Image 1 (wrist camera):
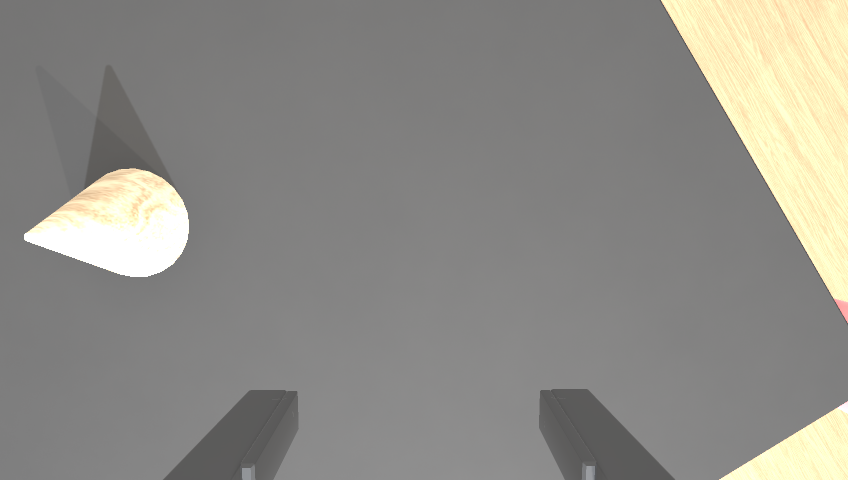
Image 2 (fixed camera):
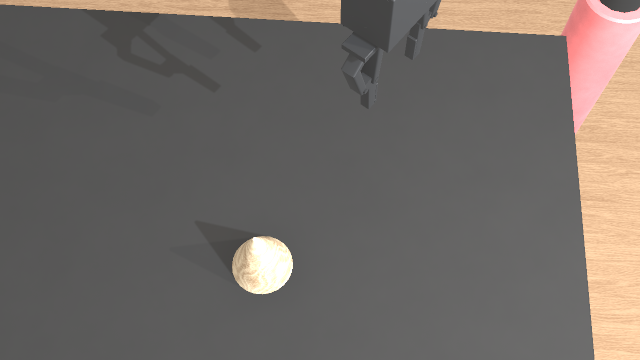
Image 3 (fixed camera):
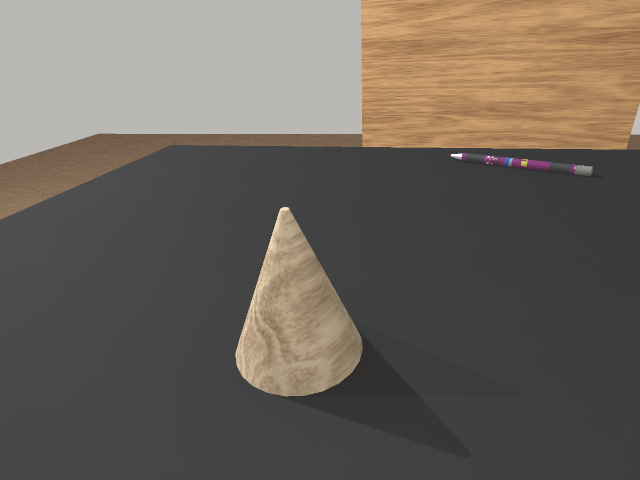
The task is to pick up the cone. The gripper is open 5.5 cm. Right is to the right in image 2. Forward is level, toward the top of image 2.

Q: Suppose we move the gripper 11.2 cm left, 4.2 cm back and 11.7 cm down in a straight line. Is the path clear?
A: Yes
